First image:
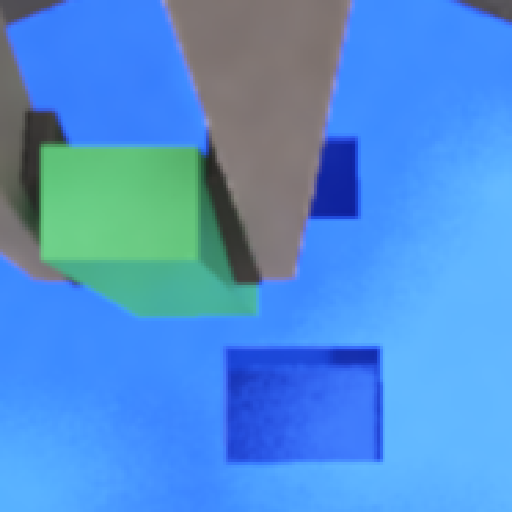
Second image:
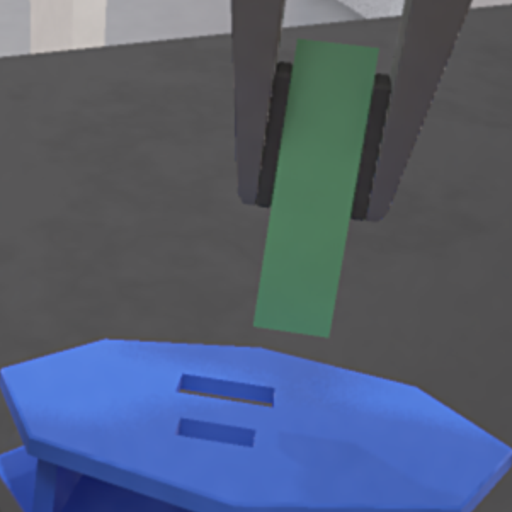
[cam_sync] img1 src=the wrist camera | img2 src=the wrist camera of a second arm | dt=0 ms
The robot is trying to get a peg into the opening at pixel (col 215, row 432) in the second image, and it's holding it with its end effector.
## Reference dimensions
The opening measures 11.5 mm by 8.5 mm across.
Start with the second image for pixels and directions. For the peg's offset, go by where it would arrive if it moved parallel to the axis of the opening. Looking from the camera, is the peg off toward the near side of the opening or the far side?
Far side
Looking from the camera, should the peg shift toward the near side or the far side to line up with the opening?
Near side
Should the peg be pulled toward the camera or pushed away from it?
pulled
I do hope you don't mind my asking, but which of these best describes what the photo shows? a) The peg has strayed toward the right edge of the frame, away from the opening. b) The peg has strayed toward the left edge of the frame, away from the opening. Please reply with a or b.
a
